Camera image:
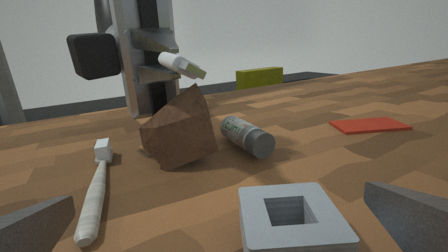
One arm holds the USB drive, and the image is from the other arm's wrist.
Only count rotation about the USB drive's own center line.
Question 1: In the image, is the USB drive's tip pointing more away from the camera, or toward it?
toward
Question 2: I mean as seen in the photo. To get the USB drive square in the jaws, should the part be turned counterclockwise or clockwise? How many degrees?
counterclockwise, 31.9 deg
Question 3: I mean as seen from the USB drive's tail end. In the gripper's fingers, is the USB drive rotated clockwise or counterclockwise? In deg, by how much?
counterclockwise, 31.9 deg
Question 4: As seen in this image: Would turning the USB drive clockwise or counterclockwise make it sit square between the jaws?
counterclockwise
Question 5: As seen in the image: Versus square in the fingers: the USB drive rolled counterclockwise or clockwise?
clockwise
